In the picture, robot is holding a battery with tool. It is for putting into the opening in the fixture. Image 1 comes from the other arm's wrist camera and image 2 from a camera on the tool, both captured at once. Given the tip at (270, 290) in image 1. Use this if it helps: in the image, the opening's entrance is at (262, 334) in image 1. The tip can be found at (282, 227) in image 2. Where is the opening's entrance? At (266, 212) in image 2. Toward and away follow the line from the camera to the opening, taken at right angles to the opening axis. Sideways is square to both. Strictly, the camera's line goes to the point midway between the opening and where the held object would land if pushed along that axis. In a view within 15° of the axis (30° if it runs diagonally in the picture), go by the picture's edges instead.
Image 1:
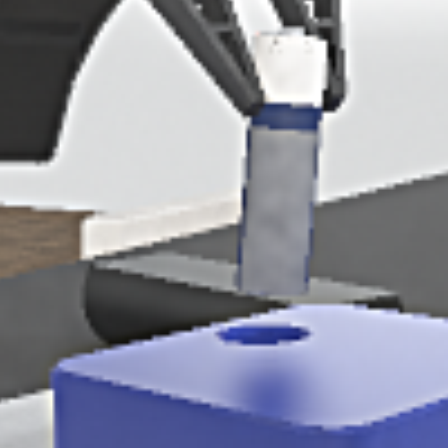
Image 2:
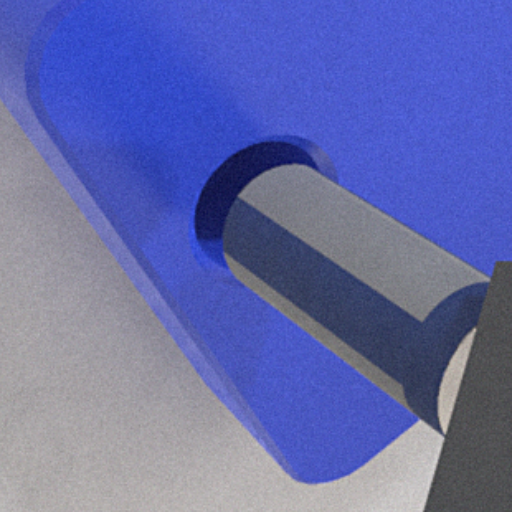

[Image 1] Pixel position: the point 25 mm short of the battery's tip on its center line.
(281, 164)
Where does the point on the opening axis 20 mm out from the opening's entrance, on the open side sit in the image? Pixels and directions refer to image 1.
(260, 233)
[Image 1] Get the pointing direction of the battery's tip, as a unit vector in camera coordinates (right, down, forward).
[-0.06, 0.99, 0.09]
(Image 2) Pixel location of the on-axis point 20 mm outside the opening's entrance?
(363, 299)
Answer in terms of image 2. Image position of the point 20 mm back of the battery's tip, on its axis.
(390, 302)
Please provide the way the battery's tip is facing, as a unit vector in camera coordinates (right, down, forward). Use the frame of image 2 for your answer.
[-0.65, -0.41, 0.64]
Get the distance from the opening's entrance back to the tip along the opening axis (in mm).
8.0
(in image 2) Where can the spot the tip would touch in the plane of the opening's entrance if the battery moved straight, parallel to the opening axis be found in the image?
(245, 194)
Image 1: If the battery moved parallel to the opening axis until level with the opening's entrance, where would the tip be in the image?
(271, 330)
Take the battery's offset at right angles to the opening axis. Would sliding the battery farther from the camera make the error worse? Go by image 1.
Yes
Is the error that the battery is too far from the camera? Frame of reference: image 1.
Yes
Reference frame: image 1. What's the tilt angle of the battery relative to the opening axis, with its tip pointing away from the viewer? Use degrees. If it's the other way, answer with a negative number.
-1
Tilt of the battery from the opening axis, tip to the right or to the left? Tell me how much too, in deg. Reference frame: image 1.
6° left
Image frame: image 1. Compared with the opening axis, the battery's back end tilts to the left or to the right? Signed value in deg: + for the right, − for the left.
6
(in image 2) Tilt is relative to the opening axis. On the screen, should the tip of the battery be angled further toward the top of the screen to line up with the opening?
Yes
